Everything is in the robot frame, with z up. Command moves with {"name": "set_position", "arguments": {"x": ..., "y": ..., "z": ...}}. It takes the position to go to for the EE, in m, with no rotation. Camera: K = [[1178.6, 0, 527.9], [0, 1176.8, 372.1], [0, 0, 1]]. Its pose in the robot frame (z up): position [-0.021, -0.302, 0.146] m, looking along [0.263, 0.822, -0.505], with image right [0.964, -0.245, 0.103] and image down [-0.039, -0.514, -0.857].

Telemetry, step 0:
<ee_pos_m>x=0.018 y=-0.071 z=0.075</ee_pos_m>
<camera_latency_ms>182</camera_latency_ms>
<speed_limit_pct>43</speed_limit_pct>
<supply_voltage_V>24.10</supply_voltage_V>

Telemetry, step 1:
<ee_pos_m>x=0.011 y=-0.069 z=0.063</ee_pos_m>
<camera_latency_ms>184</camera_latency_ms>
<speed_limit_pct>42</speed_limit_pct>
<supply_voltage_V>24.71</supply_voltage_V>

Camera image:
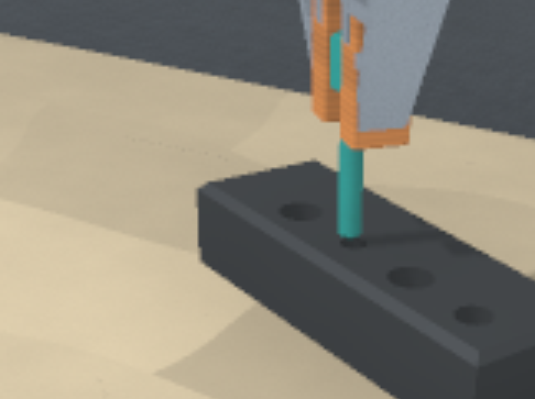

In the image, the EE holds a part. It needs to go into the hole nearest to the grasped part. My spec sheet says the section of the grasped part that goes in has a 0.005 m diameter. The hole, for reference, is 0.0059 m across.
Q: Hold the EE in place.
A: {"name": "set_position", "arguments": {"x": 0.011, "y": -0.069, "z": 0.063}}
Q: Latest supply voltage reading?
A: 24.71 V
